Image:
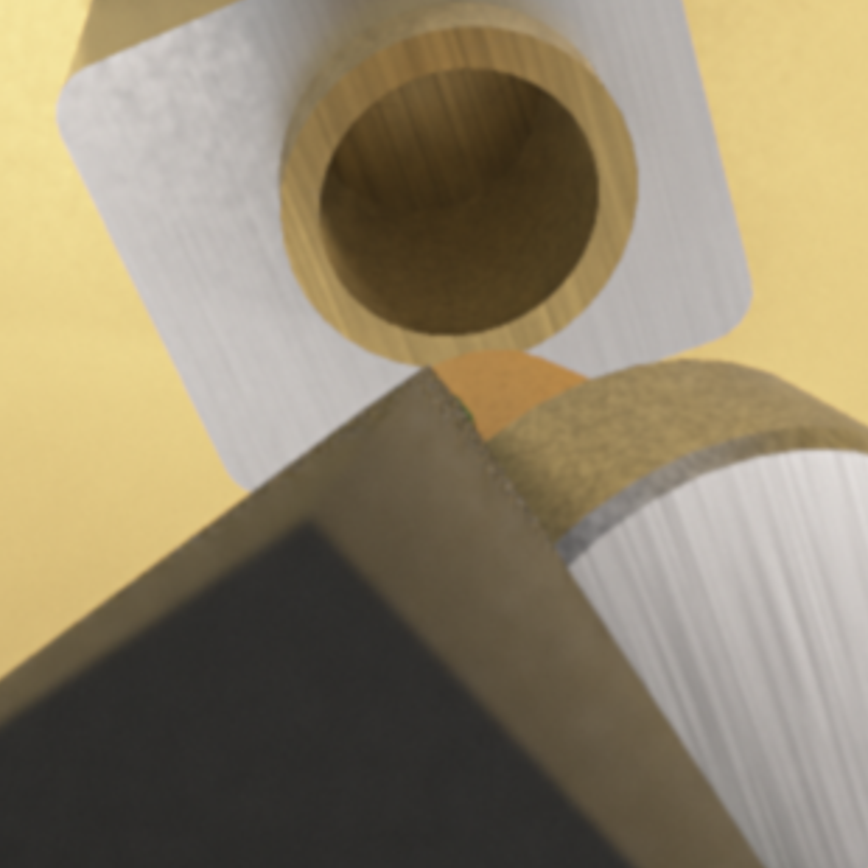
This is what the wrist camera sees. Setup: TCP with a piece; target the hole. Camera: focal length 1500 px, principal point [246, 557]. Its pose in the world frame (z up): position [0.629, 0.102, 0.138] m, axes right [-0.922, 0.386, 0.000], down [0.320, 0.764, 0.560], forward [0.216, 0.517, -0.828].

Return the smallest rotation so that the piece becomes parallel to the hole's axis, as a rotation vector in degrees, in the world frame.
[1, 18, 0]
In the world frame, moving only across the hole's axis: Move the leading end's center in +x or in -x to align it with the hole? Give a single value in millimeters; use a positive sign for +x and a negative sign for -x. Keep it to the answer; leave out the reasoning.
-5.8
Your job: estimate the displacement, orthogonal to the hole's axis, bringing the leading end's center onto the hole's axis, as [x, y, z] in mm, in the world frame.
[-5.8, -6.3, 0.0]
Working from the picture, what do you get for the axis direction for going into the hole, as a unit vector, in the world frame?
[0.00, 0.00, -1.00]
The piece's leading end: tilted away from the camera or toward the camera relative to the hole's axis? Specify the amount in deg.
1 deg away
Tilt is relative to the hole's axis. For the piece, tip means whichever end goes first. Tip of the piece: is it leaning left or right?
Left.
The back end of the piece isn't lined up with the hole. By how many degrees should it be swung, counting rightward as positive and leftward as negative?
-18°
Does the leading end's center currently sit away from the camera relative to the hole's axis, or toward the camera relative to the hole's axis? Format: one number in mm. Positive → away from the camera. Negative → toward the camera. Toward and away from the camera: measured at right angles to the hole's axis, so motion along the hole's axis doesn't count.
6.7
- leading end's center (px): [474, 488]
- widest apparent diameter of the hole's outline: 287 px
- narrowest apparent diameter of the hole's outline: 261 px
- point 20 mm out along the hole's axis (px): [484, 290]
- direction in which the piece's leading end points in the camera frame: [-0.30, -0.44, 0.85]
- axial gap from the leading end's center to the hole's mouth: 41.2 mm
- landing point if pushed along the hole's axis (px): [424, 282]
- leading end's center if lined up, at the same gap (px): [519, 401]
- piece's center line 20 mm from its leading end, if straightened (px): [509, 635]
